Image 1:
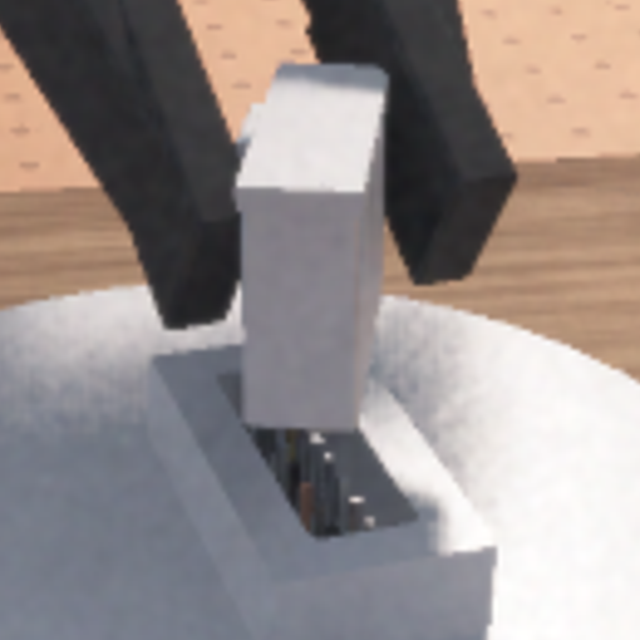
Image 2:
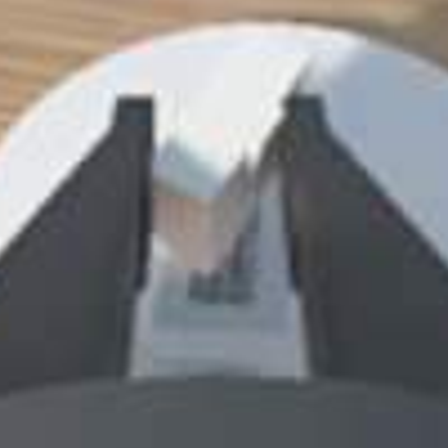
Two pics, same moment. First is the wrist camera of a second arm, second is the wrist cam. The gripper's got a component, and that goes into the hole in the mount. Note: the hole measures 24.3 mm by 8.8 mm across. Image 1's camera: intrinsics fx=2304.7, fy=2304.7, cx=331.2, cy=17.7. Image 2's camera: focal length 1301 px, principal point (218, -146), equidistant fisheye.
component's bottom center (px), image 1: (316, 355)
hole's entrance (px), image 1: (313, 444)
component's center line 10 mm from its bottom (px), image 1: (317, 237)
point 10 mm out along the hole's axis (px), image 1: (318, 333)
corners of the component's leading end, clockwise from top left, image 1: (280, 285), (383, 291), (357, 434), (241, 427)
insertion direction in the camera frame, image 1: [-0.04, 0.92, 0.38]
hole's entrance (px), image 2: (226, 230)
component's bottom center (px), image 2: (227, 196)
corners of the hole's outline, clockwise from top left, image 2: (201, 159), (262, 162), (254, 306), (187, 302)
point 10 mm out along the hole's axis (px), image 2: (227, 186)
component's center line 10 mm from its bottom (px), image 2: (228, 153)
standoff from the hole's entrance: 8.1 mm
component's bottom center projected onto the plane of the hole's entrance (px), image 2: (226, 230)
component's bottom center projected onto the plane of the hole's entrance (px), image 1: (312, 444)

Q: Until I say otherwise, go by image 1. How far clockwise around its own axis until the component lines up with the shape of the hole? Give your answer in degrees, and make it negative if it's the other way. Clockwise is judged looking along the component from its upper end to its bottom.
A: -26

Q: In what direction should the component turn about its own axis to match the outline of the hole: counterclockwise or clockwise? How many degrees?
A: 26° counterclockwise

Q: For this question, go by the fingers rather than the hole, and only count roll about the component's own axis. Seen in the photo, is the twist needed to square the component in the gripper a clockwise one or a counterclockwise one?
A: It's a counterclockwise twist.

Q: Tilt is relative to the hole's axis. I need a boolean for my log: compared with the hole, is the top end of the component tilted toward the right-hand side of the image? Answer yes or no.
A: no

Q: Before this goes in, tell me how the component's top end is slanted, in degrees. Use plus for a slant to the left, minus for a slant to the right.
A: +2°

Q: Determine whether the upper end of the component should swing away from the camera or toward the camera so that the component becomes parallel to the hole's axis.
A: toward

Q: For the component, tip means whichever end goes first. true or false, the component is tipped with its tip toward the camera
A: true
